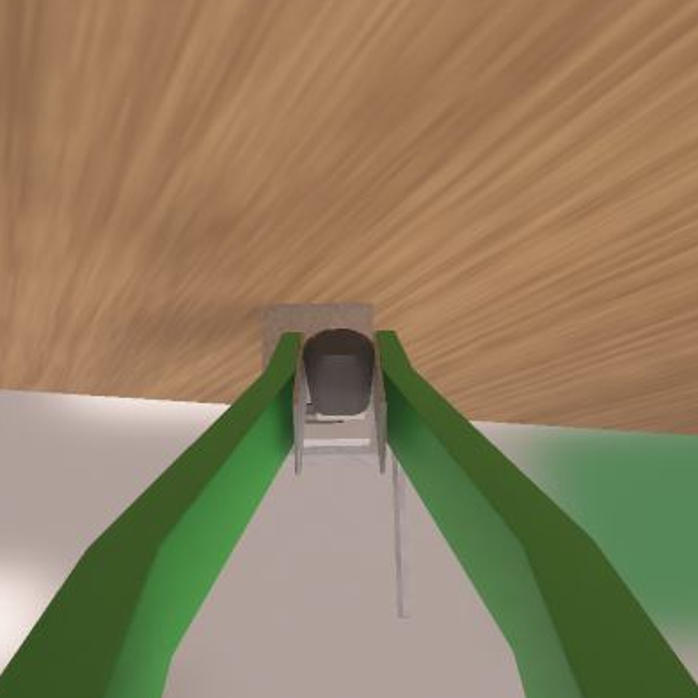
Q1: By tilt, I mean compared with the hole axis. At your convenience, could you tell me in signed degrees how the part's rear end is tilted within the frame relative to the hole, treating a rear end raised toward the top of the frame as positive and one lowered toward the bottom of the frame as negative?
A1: +4.5°

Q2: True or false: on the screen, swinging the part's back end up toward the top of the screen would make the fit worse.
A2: True

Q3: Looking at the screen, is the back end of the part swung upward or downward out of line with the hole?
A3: upward

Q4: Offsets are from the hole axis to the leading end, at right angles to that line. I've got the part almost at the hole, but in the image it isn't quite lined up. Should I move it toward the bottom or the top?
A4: top

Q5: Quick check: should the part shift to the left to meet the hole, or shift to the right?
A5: It should shift to the left.
